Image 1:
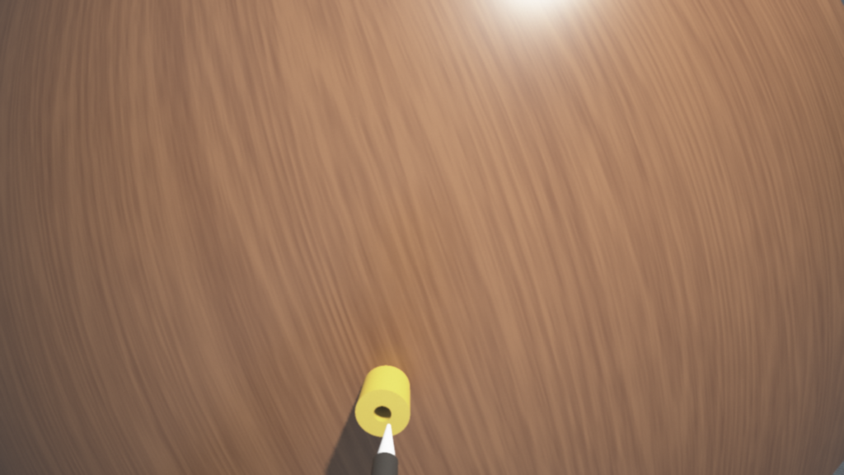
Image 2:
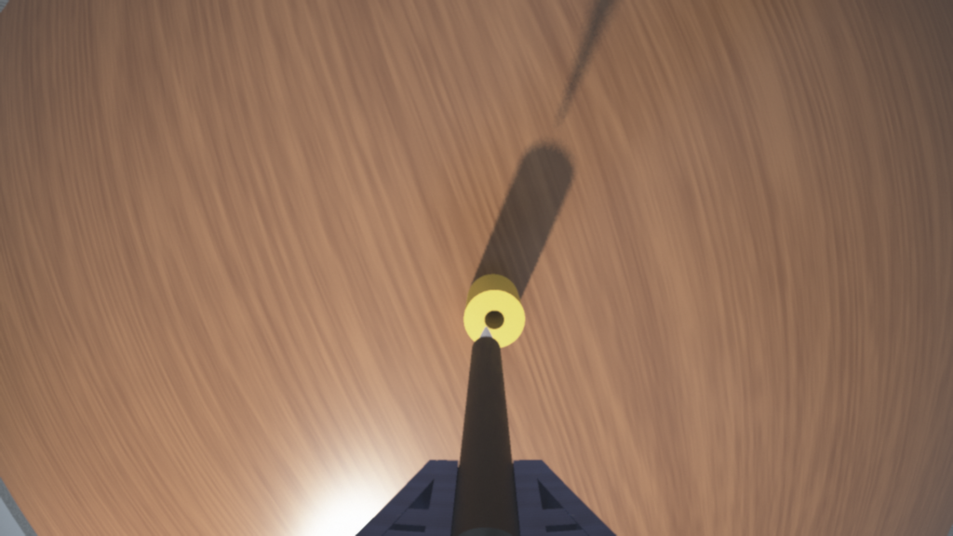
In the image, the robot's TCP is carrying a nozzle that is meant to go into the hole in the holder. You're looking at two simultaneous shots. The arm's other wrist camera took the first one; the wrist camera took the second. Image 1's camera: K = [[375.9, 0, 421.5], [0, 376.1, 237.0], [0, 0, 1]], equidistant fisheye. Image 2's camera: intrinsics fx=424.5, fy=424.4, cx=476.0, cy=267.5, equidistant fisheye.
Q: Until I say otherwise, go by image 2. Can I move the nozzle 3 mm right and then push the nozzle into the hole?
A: Not yet. Swing the nozzle's rear end 4° farther from the camera, pivoting on its tip. Then make that move, and slide it straight in.
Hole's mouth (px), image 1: (382, 413)
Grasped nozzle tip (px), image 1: (388, 425)
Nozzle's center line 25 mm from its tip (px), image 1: (385, 468)
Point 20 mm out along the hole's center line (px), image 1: (378, 440)
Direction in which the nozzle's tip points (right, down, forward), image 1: [-0.03, -0.05, 1.00]
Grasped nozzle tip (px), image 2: (486, 328)
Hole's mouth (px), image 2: (494, 319)
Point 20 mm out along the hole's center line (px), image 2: (495, 340)
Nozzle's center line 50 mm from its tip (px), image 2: (486, 393)
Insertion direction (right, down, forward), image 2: [0.02, -0.18, 0.98]
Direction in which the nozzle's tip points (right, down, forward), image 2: [0.02, -0.12, 0.99]
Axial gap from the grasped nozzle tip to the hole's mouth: 9 mm
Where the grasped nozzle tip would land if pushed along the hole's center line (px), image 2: (486, 319)
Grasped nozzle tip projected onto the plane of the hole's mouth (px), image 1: (389, 414)
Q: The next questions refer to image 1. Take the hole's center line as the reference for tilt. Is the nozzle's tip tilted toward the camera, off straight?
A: Yes.
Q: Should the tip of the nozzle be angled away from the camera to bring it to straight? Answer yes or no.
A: yes
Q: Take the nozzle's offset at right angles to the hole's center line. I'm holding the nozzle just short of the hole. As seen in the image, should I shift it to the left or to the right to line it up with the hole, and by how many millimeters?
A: To the left, 3 mm
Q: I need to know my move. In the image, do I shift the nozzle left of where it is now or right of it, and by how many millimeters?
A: Left of it, 3 mm
